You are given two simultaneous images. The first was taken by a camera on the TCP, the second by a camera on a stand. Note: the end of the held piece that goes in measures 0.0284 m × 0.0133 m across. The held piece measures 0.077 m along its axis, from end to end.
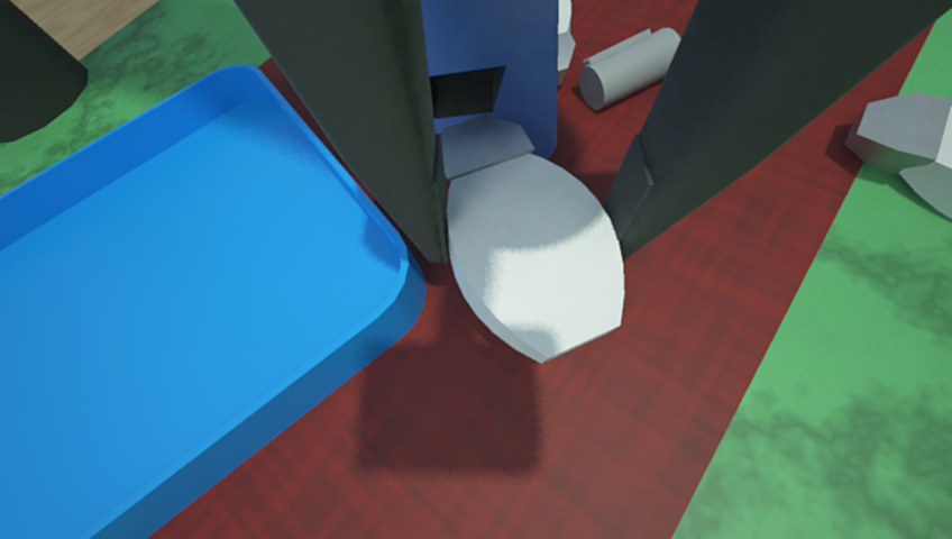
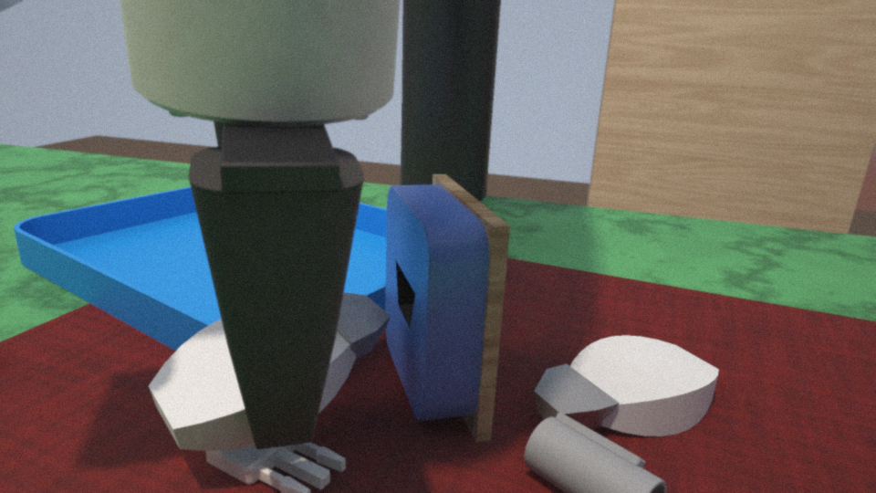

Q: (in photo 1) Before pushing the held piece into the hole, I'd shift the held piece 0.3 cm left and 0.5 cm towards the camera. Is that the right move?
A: No. Swing the held piece's tail end 25° left and 4° towards the camera, pivoting on its tip. Turn it 11° counterclockwise, as seen from its tail end. Then make that move, and slide it straight in.
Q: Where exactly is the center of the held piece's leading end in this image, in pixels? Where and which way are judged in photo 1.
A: [464, 129]
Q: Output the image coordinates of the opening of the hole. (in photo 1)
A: [458, 95]
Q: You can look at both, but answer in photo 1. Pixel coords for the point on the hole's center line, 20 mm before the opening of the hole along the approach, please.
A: [455, 140]
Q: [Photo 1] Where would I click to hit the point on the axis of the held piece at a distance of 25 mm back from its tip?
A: [497, 189]
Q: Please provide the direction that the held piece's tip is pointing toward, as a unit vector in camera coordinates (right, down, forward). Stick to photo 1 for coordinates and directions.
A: [-0.40, -0.85, 0.33]
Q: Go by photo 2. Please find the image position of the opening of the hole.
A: [404, 296]
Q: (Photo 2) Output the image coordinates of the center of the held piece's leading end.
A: [378, 313]
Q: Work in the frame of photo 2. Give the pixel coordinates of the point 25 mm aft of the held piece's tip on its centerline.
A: [317, 342]
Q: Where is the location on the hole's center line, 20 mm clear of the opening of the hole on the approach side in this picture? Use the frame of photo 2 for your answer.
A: [349, 300]
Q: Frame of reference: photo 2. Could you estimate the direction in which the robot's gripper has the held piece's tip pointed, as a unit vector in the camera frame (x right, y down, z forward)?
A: [0.77, -0.34, 0.54]
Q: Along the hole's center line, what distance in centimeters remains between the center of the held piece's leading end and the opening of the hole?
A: 1.0 cm
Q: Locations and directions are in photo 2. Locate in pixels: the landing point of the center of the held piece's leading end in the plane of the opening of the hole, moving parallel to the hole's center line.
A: [404, 311]
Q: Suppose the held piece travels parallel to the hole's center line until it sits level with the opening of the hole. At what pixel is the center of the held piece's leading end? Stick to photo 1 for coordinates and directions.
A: [465, 108]
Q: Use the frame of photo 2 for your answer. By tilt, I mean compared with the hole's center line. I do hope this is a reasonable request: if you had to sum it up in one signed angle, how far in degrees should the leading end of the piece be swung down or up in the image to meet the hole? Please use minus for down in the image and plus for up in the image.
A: -19°
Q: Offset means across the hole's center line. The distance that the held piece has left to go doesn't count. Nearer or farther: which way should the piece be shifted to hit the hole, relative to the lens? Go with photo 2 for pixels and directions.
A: Nearer
